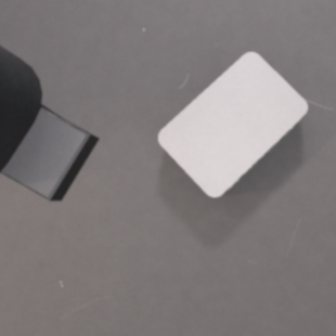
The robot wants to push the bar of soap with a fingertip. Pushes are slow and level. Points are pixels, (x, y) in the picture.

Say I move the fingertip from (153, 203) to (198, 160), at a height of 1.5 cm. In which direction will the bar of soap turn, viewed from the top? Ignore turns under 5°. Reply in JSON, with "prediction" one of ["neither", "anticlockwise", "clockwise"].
{"prediction": "neither"}
